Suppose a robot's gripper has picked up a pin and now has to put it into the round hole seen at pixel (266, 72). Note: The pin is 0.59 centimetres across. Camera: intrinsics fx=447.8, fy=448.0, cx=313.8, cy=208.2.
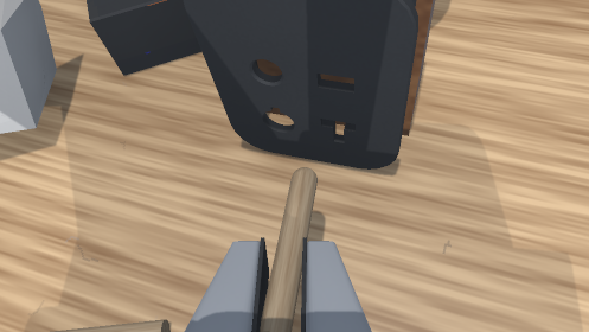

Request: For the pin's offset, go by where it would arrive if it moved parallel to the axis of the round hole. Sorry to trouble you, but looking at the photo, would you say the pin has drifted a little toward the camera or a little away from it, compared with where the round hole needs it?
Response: away

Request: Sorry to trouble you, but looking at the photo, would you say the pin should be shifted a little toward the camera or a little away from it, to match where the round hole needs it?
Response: toward

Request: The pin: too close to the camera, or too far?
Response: Too far

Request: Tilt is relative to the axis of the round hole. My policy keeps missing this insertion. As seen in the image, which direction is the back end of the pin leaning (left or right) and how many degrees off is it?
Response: Right, 5 degrees

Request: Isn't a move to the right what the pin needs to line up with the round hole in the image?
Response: No

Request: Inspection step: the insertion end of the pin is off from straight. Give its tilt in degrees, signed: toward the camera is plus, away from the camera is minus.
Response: -9°
